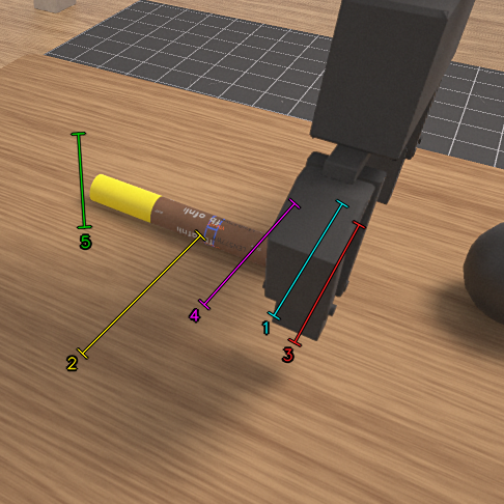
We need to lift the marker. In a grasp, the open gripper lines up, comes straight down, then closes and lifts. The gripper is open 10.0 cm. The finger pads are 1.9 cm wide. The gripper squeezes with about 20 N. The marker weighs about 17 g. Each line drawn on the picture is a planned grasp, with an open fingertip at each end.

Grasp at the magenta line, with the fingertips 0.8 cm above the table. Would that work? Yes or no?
Yes
